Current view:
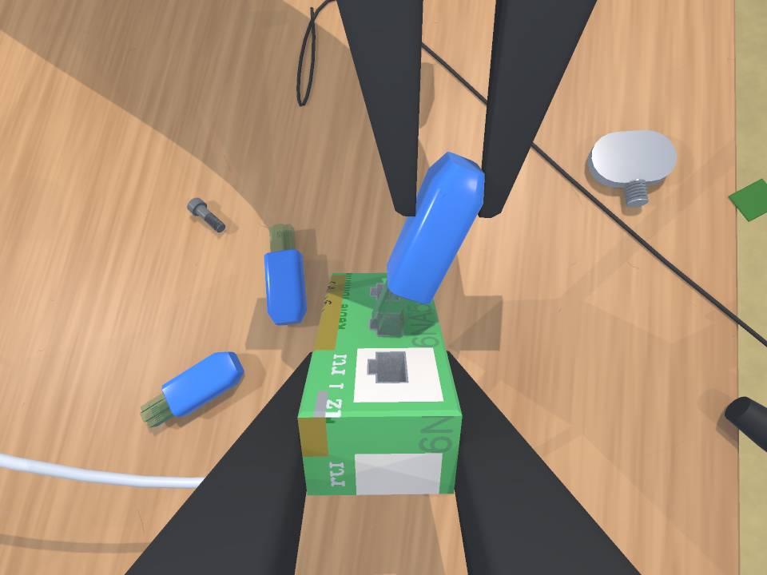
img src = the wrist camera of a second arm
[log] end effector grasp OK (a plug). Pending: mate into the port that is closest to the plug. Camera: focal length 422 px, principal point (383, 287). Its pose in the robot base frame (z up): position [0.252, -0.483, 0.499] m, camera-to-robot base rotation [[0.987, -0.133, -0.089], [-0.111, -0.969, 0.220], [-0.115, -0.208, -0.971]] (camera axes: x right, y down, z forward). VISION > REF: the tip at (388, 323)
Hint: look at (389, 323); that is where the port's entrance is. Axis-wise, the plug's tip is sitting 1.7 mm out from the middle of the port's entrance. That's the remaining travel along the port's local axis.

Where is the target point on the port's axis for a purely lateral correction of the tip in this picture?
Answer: (389, 319)
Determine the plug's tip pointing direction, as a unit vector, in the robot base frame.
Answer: [-0.50, -0.62, -0.60]
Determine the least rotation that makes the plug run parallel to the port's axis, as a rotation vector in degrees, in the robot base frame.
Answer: [-4, -13, 17]
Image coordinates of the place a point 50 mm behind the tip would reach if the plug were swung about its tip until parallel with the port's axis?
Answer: (389, 152)
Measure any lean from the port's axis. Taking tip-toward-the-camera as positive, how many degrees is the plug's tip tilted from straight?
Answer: -4 degrees
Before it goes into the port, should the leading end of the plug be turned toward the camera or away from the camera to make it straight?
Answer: toward
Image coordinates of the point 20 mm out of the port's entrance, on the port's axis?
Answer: (389, 264)
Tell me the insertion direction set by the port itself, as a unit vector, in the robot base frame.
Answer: [-0.16, -0.76, -0.63]
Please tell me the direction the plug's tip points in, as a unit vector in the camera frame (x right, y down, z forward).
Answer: [-0.35, 0.80, 0.49]
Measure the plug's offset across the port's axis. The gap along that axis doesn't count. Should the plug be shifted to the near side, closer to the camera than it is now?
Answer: No
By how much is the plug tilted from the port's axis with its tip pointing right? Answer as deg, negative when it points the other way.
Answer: -21
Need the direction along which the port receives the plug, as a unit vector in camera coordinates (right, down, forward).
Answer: [0.00, 0.89, 0.46]
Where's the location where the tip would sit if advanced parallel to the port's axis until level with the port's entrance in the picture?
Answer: (388, 327)
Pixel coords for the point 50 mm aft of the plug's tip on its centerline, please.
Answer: (462, 168)
